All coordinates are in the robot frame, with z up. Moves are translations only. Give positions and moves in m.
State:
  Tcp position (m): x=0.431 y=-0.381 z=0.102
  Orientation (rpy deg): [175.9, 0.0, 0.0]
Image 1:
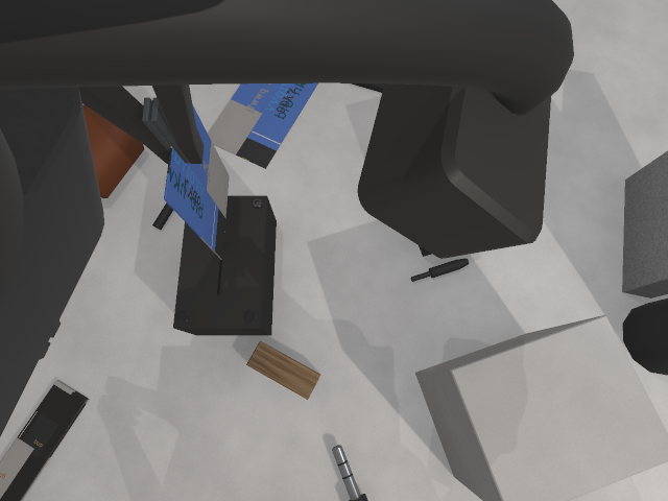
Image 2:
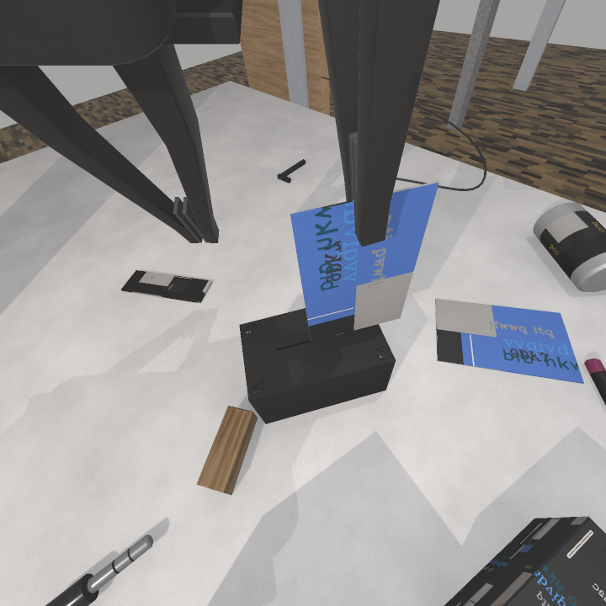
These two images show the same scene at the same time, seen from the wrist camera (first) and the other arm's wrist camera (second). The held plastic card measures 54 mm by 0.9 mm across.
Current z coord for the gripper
0.102 m
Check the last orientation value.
[175.9, 0.0, 0.0]
